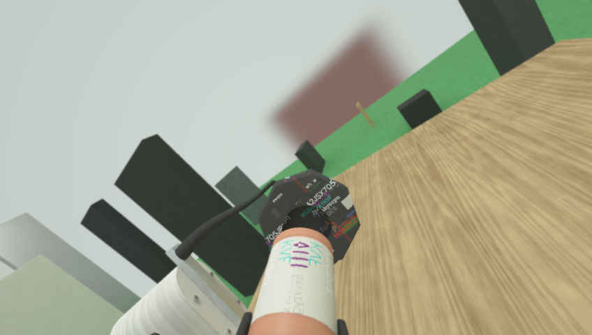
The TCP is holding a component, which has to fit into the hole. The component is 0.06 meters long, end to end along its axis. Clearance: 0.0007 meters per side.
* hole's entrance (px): x=306, y=229
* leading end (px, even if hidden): x=302, y=248
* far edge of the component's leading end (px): x=304, y=266
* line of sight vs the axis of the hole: 21.5°
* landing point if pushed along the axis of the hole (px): x=302, y=230
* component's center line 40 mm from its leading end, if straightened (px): x=302, y=292
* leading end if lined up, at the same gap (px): x=307, y=248
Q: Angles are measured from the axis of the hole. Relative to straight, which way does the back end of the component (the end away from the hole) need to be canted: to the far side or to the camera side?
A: Camera side
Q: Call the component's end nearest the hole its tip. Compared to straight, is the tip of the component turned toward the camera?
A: Yes
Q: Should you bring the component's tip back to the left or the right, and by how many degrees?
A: The left, 5.5°
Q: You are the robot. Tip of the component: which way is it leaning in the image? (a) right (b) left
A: a
